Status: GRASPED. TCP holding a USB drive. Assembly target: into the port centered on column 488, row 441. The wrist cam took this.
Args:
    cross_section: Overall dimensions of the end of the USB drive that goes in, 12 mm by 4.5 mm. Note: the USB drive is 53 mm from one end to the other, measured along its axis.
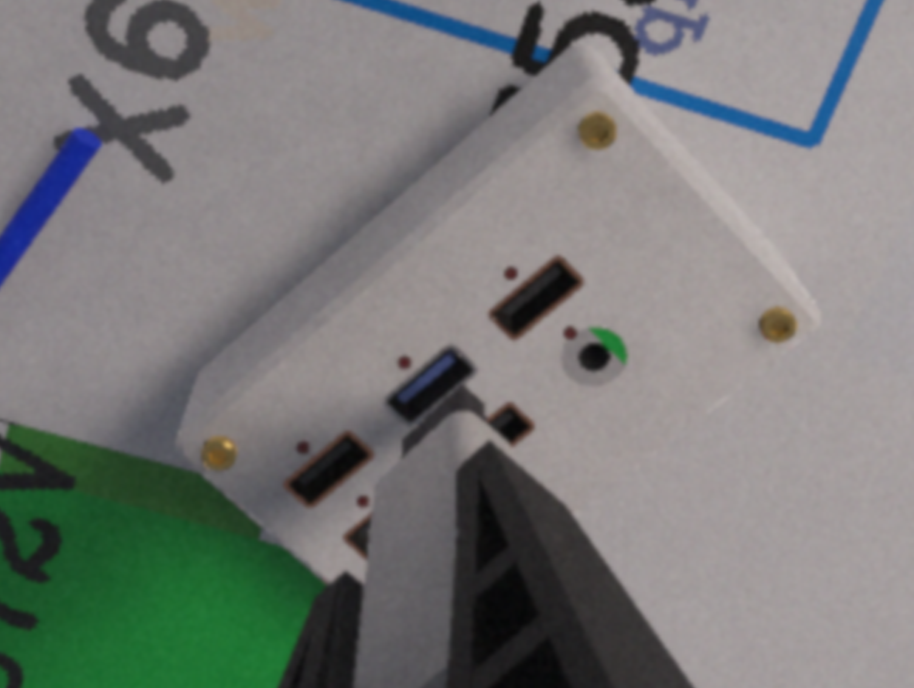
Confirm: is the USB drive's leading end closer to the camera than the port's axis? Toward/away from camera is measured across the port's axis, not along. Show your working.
Tip at (443,421), port at (488,441)
Gap along the axis ≈ 6.7 mm
Pushed straight in, it lands at (442,396)
Its miss has a component of 48.6 px closer to the camera
Scale that way ≈ 6.2 px/mm
Offset = 48.6 / 6.2 = 7.8 mm
So: Yes
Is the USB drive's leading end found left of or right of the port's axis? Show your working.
Tip at (443,421), port at (488,441)
Gap along the axis ≈ 6.7 mm
Pushed straight in, it lands at (442,396)
Its miss has a component of 42.8 px left
Scale that way ≈ 7.05 px/mm
Offset = 42.8 / 7.05 = 6.1 mm
So: Left
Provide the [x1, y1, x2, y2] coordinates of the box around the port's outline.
[445, 405, 532, 477]
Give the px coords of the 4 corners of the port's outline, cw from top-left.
(445,456), (509,405), (532,426), (468,477)
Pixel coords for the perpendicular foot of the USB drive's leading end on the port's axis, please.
(491,468)
